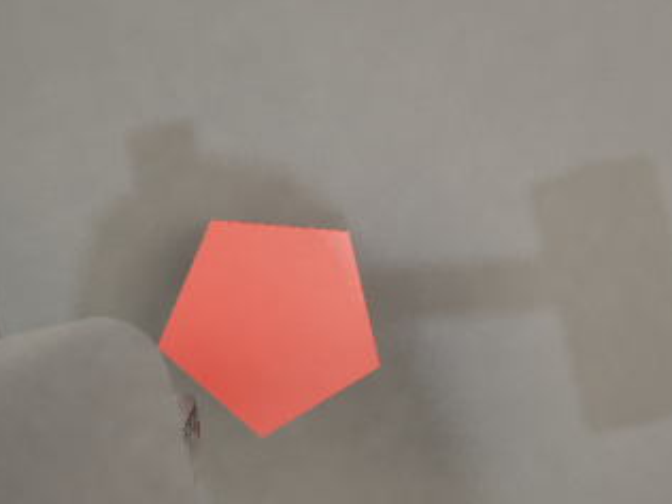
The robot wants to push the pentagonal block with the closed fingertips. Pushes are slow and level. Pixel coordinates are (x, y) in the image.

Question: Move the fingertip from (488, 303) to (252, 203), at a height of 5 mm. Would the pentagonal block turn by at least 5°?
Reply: Yes
